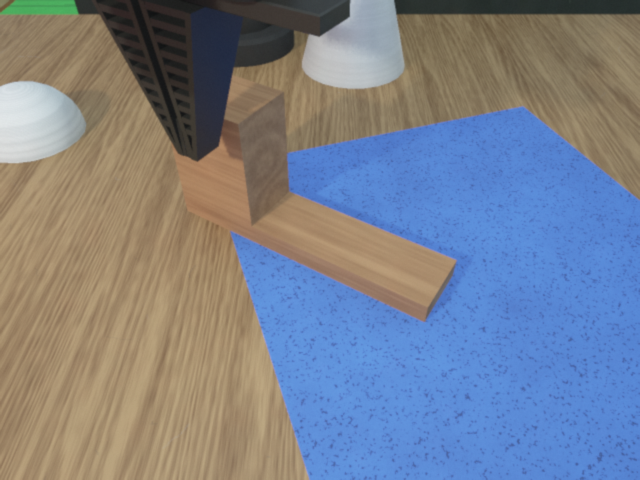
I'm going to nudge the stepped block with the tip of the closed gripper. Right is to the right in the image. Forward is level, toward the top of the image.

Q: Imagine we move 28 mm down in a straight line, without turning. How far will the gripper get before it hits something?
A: All the way
